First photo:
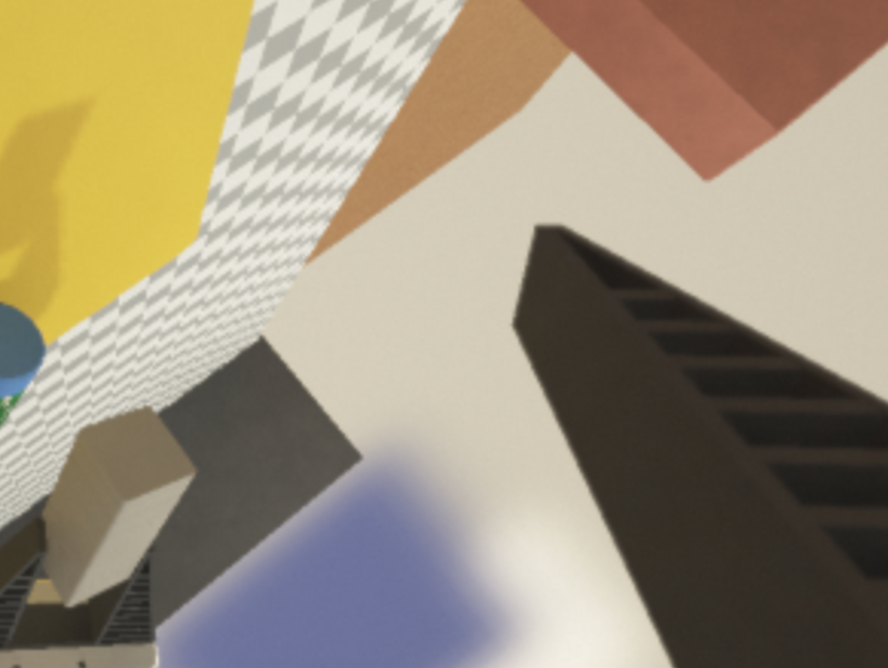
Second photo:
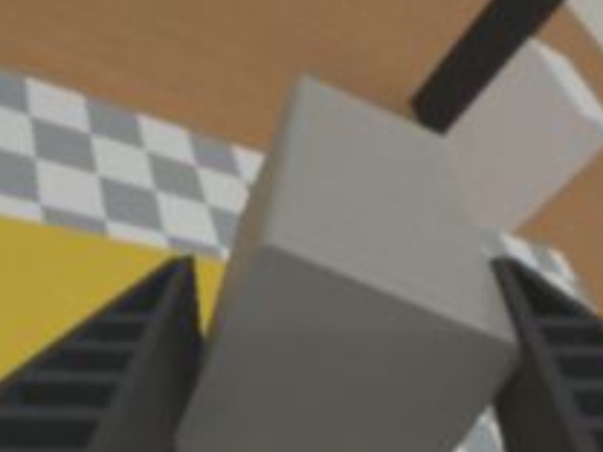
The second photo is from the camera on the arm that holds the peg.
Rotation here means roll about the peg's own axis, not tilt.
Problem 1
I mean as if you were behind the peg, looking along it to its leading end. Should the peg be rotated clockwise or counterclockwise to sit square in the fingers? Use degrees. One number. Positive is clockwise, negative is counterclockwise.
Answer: -24
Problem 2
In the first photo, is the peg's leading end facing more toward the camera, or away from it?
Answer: Toward
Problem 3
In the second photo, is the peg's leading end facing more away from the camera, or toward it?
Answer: Away
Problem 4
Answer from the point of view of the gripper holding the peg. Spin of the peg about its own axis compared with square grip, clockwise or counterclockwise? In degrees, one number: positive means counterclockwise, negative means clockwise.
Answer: -24
